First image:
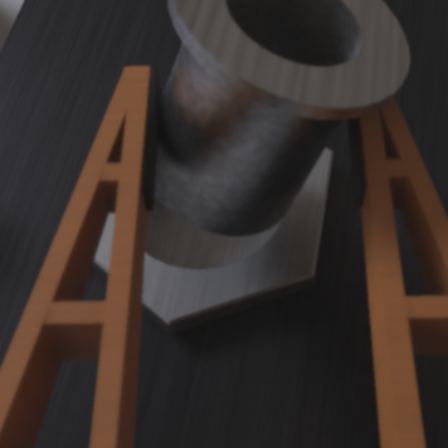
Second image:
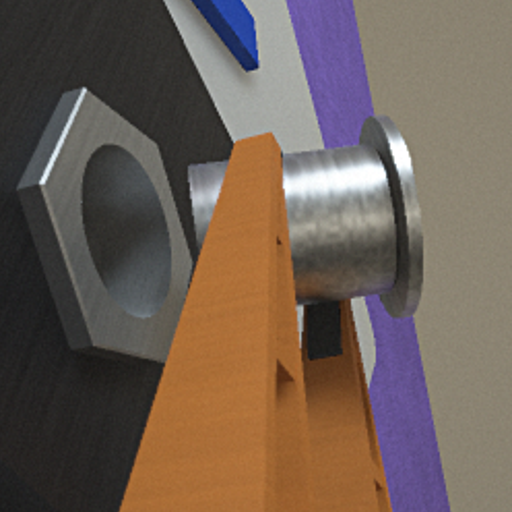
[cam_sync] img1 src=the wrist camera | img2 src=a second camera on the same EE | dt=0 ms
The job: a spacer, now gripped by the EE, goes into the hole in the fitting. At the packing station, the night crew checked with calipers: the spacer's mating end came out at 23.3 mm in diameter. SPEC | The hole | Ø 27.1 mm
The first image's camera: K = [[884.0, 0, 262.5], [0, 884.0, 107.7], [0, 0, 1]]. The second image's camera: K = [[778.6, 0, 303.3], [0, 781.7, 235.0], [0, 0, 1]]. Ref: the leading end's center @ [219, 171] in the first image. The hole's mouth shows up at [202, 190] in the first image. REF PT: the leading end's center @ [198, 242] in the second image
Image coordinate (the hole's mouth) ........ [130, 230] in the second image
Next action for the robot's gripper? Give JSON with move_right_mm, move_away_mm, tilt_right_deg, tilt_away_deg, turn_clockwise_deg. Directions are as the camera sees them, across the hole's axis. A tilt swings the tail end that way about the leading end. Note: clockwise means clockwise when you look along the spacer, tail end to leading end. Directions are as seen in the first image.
{"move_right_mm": -2.8, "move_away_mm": 3.0, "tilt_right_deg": -21, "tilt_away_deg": -8, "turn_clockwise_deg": 0}
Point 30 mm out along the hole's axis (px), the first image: [190, 71]
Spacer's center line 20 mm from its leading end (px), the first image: [265, 74]
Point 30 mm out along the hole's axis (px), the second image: [316, 186]
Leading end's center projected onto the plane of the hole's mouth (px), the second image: [138, 255]
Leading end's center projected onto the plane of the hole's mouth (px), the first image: [221, 205]

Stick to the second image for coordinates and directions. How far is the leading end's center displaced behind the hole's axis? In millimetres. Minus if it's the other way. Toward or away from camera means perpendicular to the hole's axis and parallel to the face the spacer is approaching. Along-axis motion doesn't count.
+0.6

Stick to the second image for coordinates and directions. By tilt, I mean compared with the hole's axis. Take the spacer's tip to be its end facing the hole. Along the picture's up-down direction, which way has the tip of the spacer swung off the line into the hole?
Upward

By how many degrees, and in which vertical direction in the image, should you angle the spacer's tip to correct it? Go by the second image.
5.5° down
